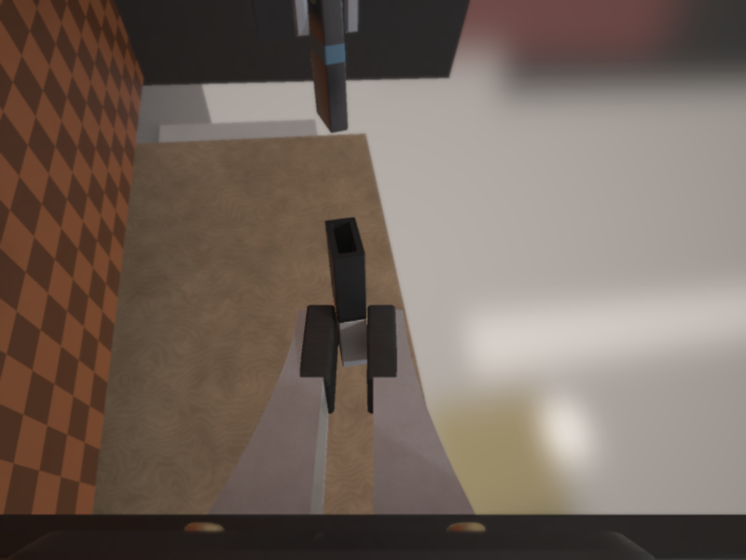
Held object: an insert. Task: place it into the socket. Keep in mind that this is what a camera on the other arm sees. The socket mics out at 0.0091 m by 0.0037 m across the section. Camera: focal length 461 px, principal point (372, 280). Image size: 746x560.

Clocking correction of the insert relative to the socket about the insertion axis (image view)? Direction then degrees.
CW 11 deg
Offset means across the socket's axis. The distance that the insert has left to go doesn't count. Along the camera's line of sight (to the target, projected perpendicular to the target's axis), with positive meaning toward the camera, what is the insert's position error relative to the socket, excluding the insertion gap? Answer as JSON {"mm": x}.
{"mm": -10.8}
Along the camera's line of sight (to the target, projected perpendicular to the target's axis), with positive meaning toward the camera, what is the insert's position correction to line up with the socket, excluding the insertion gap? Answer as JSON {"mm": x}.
{"mm": 10.8}
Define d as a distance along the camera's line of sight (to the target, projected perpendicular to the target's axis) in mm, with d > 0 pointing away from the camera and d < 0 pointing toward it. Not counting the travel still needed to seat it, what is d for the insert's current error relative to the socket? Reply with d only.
10.8
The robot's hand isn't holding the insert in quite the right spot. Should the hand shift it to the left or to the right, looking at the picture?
It should shift it to the right.
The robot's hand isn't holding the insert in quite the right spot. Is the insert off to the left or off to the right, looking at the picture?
It's off to the left.
